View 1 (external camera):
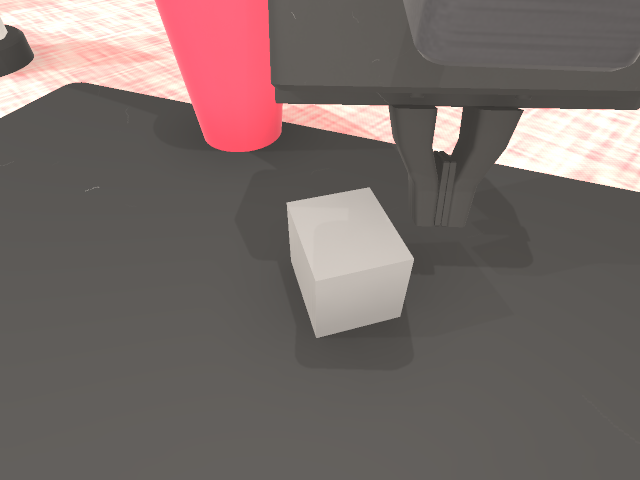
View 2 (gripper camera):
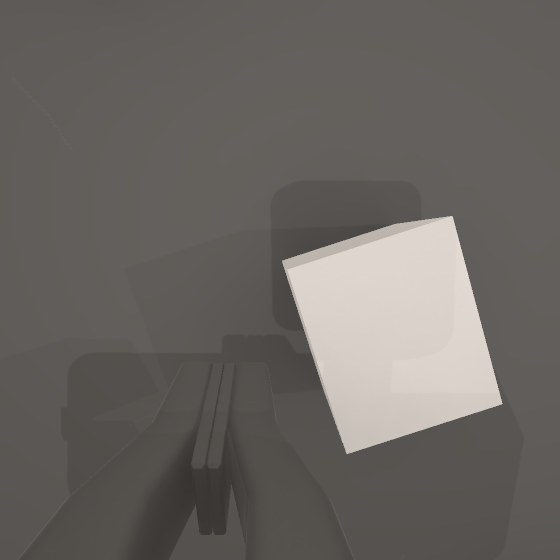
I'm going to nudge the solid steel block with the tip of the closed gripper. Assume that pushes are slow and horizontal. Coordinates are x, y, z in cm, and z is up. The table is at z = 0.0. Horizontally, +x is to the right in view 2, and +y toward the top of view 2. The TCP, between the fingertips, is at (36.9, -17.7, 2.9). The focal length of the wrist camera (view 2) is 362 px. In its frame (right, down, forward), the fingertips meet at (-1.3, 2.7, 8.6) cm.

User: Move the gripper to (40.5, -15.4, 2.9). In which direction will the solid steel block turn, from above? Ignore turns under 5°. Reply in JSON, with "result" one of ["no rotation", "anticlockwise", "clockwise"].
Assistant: {"result": "clockwise"}

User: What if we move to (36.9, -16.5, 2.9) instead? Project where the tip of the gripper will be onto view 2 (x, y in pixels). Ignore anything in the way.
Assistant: (225, 342)
